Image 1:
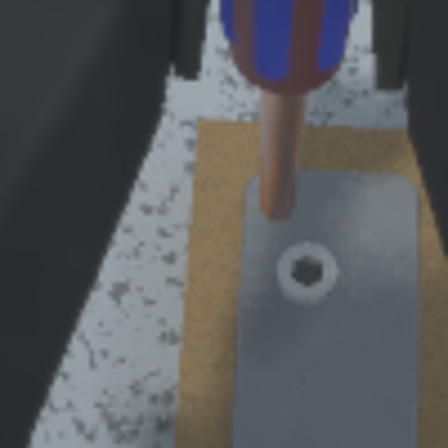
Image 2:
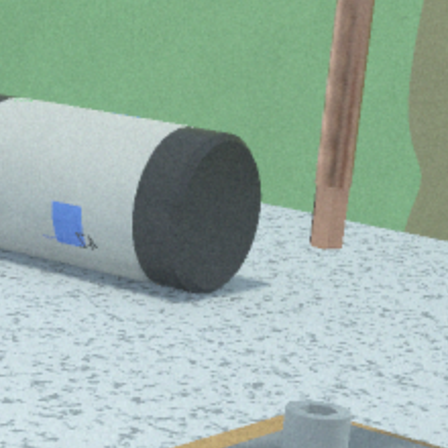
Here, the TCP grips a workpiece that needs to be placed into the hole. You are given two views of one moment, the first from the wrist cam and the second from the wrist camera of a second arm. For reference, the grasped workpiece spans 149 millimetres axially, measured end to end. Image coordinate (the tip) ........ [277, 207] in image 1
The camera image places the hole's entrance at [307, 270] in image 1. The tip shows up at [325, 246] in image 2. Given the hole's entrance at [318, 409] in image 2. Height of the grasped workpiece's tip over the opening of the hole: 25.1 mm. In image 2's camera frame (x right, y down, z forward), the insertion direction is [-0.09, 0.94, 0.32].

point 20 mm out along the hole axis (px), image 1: [311, 249]
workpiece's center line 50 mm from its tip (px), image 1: [282, 120]
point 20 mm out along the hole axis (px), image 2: [333, 288]
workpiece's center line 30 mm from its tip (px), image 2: [348, 56]
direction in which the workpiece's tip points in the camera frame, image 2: [-0.09, 0.94, 0.32]
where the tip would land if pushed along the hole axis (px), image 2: [307, 395]
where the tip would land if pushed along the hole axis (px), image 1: [275, 238]

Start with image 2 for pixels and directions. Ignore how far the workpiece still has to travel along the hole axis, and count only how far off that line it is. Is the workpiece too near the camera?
No

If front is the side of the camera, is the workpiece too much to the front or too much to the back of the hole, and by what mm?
Too much to the back, 8.3 mm.

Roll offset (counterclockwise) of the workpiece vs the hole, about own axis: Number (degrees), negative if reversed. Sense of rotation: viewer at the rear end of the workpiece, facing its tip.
-23

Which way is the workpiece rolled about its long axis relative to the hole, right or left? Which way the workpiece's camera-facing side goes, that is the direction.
left

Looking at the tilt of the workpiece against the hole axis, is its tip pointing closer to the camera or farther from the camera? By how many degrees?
0°
